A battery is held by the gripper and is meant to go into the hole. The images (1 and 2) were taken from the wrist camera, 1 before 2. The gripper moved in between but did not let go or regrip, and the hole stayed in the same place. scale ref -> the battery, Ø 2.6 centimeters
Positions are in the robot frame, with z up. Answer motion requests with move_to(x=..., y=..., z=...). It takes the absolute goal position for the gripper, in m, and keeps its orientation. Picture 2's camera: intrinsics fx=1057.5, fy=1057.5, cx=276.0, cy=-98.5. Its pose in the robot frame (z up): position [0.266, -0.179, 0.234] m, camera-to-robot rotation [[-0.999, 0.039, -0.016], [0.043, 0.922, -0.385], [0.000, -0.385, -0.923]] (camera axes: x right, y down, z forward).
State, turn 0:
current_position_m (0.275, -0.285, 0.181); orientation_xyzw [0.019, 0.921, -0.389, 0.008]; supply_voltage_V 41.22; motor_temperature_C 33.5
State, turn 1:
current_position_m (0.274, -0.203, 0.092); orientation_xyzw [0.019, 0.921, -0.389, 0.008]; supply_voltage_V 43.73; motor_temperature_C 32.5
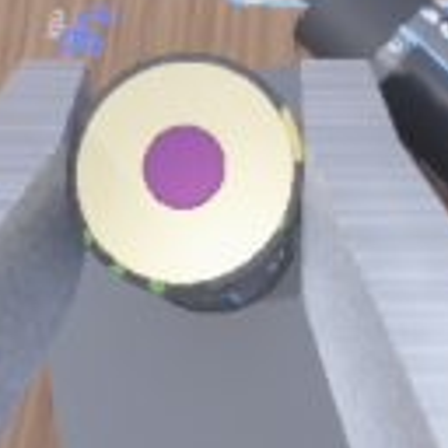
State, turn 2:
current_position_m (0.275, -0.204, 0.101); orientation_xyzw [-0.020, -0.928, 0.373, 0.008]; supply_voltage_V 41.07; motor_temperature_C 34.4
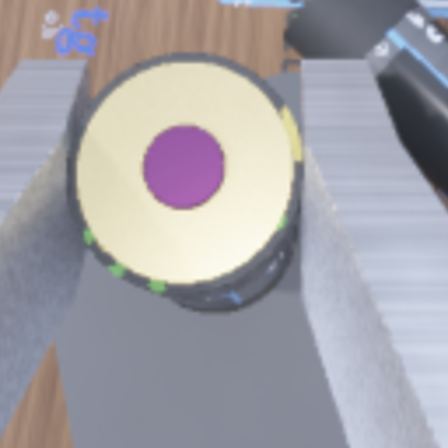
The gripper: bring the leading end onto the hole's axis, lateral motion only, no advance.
move_to(x=0.275, y=-0.204, z=0.101)

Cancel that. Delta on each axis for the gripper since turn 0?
(0.000, 0.081, -0.080)

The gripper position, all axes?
(0.275, -0.204, 0.101)

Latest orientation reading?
[-0.020, -0.928, 0.373, 0.008]
